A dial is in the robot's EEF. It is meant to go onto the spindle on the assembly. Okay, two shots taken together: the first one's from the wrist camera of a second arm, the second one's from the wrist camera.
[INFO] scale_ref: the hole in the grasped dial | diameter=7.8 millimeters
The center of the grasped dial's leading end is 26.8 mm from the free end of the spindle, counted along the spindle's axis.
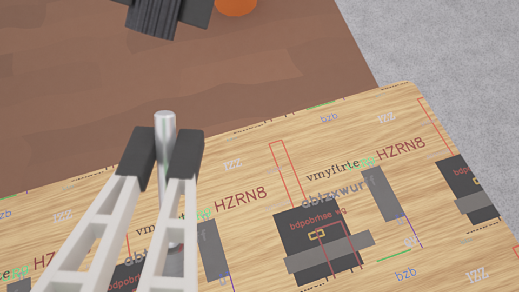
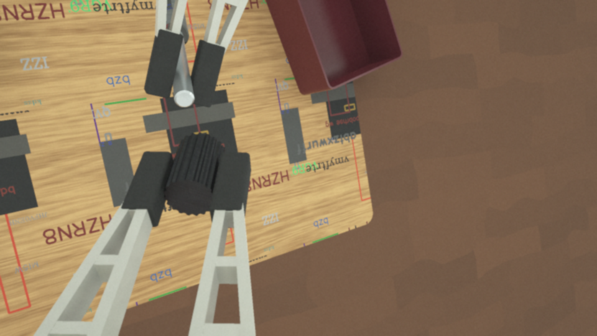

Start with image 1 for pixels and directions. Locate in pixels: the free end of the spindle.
(164, 112)
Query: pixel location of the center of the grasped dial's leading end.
(149, 33)
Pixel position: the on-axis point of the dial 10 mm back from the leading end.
(156, 3)
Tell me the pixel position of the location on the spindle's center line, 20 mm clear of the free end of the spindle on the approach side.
(162, 56)
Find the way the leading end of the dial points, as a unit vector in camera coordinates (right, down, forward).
[-0.30, 0.92, 0.25]
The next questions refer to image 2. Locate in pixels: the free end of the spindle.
(184, 99)
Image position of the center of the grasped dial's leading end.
(202, 151)
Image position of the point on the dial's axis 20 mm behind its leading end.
(191, 192)
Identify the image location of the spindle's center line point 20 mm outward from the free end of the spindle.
(189, 130)
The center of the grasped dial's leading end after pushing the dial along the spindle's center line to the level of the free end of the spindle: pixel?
(194, 108)
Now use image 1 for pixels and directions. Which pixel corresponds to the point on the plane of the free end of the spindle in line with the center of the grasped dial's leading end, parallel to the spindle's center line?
(153, 109)
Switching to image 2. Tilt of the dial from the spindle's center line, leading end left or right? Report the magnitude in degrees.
right, 16°
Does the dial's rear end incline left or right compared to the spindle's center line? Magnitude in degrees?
left, 16°
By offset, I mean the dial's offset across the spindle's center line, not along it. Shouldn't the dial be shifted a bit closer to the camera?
Yes
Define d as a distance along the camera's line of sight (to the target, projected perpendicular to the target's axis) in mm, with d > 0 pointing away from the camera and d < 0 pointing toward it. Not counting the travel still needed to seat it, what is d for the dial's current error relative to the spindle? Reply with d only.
5
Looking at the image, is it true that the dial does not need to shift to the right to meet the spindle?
Yes
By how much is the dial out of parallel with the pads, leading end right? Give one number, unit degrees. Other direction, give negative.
0
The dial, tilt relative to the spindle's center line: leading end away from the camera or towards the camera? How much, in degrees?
towards, 1°
